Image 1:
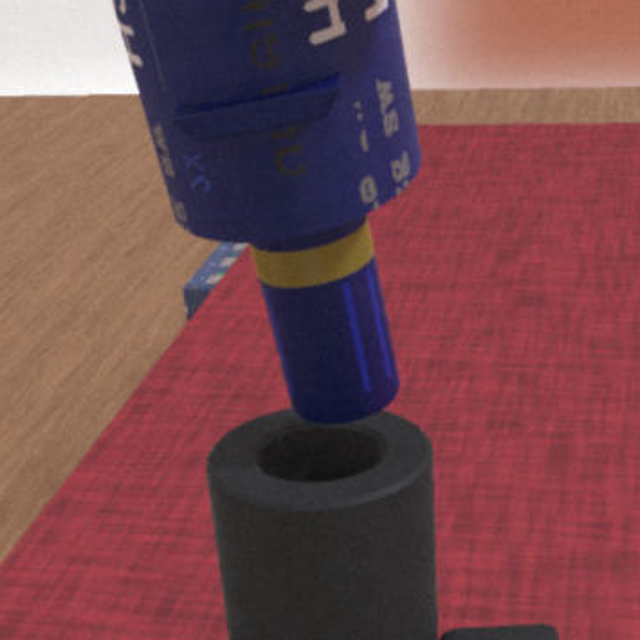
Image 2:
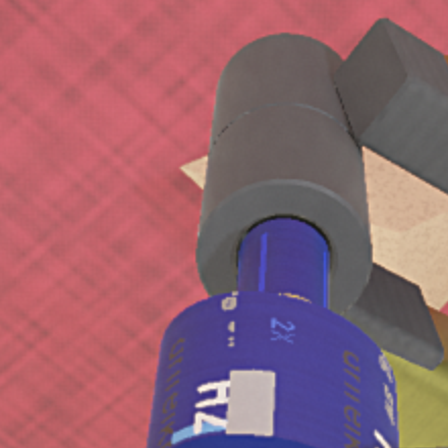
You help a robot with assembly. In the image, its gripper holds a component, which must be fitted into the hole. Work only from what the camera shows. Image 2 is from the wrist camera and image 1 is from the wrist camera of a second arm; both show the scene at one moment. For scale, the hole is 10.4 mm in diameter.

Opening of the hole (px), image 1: (319,449)
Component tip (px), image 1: (346,396)
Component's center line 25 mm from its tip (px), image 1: (276,89)
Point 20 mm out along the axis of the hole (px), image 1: (299,208)
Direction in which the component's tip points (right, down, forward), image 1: [0.18, 0.81, 0.56]
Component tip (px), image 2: (284,252)
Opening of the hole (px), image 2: (284,260)
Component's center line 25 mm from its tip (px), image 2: (277,428)
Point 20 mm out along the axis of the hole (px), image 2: (282,366)
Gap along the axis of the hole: 3.8 mm
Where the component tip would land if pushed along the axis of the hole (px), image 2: (284,235)
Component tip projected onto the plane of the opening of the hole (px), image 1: (349,438)
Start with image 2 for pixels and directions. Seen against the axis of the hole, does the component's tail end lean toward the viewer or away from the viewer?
Away
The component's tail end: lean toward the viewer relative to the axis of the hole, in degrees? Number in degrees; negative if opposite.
-9
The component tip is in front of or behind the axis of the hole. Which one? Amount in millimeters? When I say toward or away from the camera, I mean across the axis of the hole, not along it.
In front, 3.0 mm
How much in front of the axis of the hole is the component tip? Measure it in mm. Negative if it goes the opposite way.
3.0
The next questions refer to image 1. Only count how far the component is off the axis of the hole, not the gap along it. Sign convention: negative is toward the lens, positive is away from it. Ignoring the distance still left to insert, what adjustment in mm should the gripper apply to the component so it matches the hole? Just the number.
-1.7
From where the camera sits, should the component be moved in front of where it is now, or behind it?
in front
